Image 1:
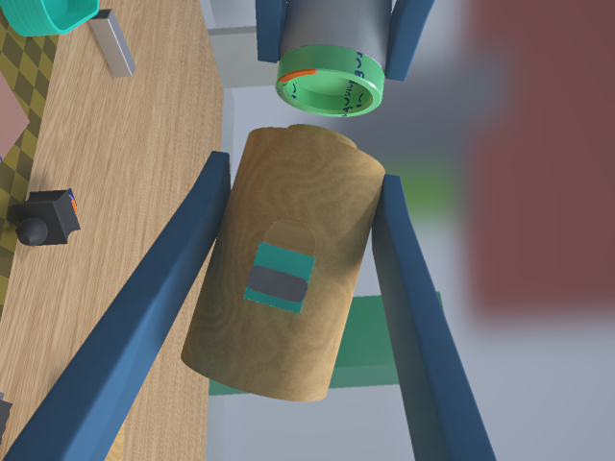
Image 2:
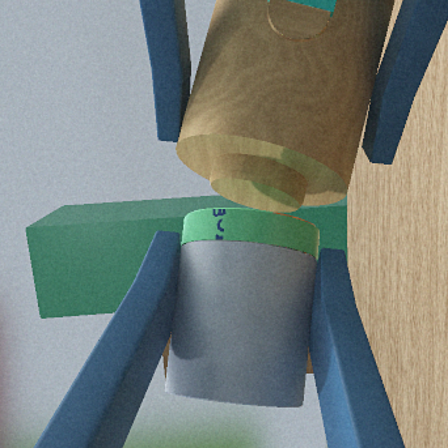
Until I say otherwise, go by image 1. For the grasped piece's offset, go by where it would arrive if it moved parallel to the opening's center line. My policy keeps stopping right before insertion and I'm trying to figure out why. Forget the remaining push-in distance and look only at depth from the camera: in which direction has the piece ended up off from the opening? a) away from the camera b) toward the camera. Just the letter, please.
a
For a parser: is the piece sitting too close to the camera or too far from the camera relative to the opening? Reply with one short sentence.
It is too far from the camera.
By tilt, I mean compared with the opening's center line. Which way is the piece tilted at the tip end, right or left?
Right
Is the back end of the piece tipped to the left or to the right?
left
